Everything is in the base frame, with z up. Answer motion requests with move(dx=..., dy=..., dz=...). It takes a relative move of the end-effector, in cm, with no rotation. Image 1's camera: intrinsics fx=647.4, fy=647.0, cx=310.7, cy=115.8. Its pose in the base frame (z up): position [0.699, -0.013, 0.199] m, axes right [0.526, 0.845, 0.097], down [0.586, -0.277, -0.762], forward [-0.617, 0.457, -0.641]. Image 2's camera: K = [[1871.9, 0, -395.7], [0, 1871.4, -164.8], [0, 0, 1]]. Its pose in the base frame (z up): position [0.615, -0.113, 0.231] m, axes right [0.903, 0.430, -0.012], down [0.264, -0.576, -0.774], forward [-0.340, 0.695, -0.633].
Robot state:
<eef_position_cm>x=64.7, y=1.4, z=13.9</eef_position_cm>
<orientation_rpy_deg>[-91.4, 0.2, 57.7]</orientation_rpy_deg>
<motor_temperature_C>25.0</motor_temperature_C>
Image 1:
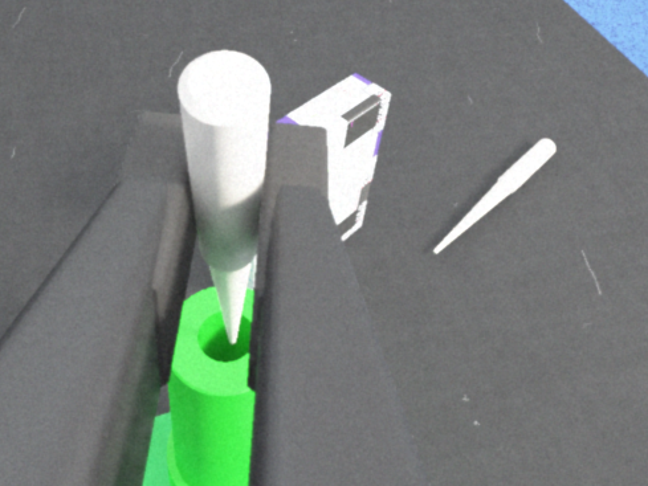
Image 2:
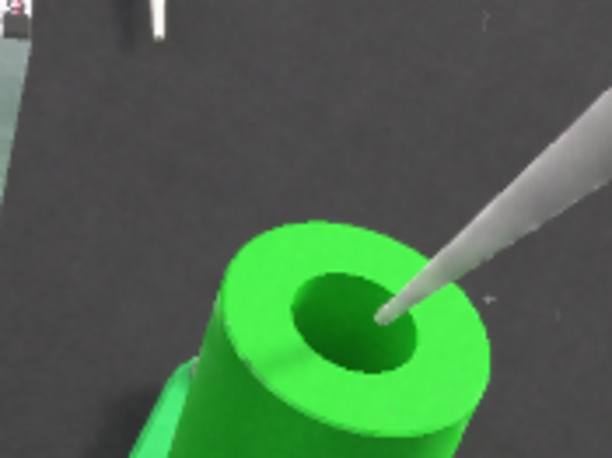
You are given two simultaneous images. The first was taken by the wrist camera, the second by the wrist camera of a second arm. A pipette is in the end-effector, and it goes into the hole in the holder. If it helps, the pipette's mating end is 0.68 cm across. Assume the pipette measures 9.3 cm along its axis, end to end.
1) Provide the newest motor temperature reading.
25.0 C
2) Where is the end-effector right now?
x=64.7, y=1.4, z=13.9
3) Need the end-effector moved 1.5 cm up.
move(dx=0.0, dy=0.0, dz=1.5)
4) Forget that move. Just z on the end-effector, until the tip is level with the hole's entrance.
move(dx=0.0, dy=0.0, dz=-0.2)
